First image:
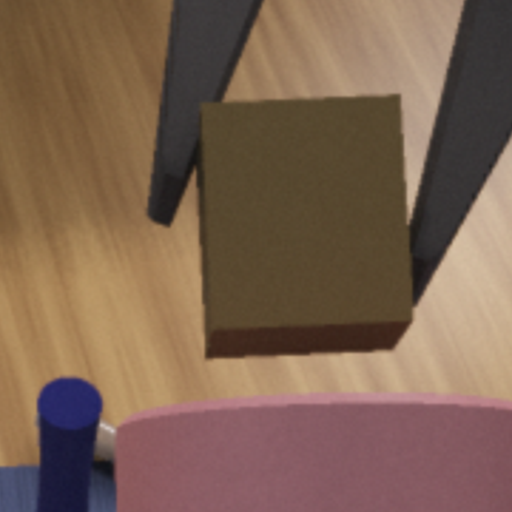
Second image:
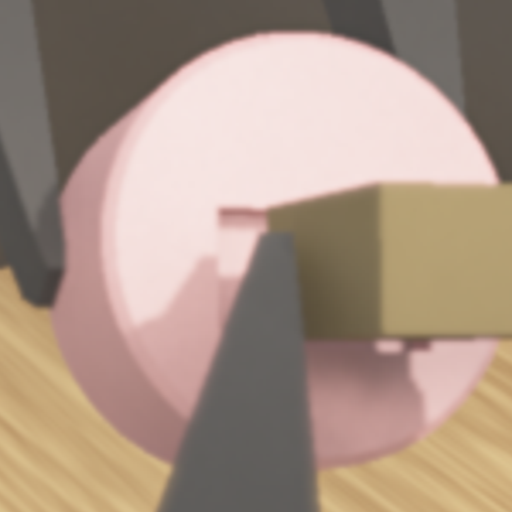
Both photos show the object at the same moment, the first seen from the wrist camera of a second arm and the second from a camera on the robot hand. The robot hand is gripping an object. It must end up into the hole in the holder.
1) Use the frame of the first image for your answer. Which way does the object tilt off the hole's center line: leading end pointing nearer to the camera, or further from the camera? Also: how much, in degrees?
5 degrees nearer

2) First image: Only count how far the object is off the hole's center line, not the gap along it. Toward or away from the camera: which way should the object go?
Toward the camera

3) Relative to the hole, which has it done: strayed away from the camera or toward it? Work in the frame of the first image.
away

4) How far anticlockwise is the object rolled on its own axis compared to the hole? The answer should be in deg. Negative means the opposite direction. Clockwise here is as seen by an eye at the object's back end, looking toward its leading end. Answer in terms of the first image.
+1
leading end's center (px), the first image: (305, 340)
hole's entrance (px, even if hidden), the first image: (314, 421)
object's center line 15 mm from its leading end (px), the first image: (297, 190)
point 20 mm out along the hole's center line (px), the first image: (313, 213)
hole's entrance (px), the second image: (325, 279)
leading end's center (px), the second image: (368, 274)
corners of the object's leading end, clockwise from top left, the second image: (265, 206), (466, 211), (468, 340), (266, 341)
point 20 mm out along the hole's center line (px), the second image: (421, 242)
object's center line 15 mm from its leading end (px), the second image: (452, 264)
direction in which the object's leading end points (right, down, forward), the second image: [-0.35, 0.03, 0.94]
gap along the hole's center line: 7.9 mm
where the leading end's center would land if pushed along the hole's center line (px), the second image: (333, 288)
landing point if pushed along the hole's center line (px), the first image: (306, 421)
